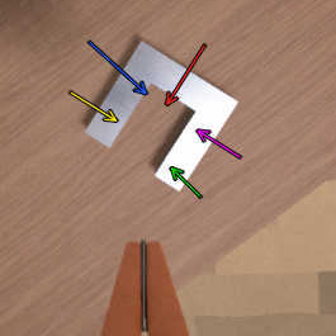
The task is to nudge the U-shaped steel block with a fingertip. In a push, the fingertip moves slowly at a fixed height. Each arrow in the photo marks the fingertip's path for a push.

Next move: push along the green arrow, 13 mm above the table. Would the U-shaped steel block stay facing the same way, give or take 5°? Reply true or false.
false
